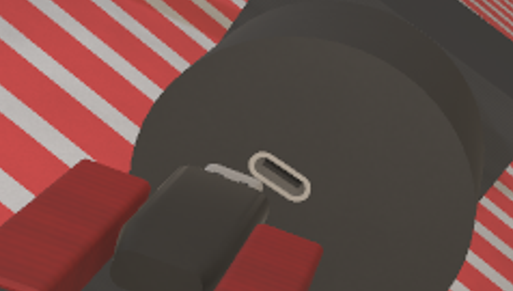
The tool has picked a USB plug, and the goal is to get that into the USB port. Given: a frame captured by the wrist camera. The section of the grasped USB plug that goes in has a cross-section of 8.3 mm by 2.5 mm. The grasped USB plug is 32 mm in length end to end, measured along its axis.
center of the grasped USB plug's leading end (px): [234, 178]
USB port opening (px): [280, 176]
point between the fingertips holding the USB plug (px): [197, 225]
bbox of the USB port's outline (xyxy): [254, 156, 305, 196]
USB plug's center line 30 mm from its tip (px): [160, 273]
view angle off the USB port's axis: 26°
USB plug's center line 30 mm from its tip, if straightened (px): [160, 273]
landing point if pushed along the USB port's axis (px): [256, 150]
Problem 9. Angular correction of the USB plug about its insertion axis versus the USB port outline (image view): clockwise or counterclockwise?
clockwise
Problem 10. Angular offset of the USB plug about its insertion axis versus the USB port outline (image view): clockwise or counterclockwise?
counterclockwise
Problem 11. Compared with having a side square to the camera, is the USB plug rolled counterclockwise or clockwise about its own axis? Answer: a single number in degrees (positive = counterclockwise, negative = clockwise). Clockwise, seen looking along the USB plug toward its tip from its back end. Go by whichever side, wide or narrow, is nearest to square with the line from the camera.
16
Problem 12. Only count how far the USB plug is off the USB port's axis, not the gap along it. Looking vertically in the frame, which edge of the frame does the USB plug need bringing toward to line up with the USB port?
The bottom edge
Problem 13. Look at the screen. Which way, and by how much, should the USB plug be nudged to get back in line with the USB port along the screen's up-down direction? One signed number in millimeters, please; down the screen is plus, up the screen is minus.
+4.3 mm
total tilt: 0°
